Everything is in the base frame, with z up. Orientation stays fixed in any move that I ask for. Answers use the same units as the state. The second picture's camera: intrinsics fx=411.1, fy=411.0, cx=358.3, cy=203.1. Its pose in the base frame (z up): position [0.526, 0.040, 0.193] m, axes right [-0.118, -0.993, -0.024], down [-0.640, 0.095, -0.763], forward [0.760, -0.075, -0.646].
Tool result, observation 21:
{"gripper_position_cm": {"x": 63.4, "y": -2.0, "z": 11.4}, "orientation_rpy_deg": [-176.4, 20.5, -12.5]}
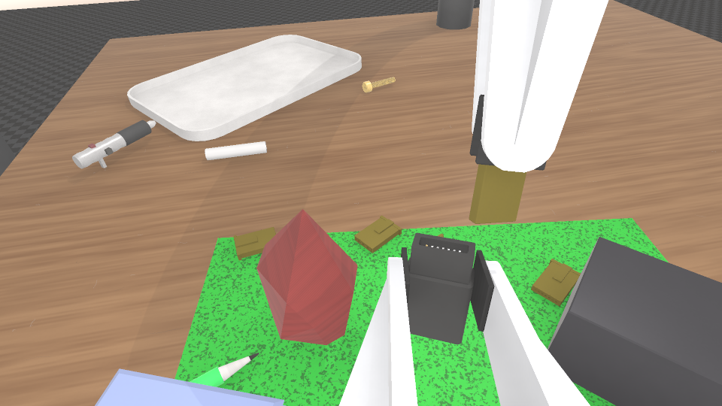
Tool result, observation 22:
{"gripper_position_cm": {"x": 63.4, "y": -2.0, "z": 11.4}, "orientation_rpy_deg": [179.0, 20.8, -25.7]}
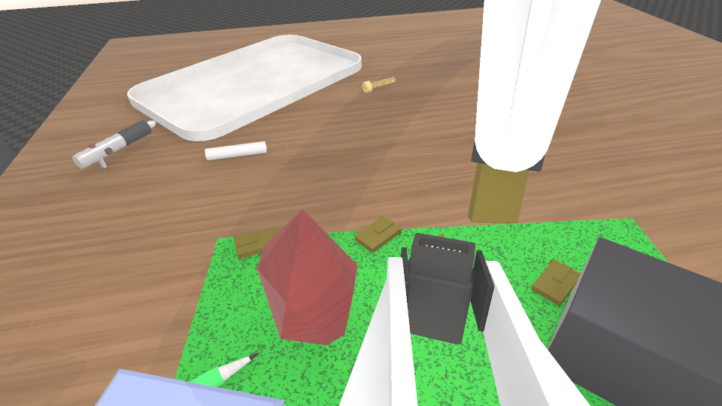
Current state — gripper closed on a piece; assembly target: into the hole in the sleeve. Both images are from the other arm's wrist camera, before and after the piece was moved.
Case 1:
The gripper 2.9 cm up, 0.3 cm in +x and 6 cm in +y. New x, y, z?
{"x": 63.7, "y": 4.0, "z": 14.3}
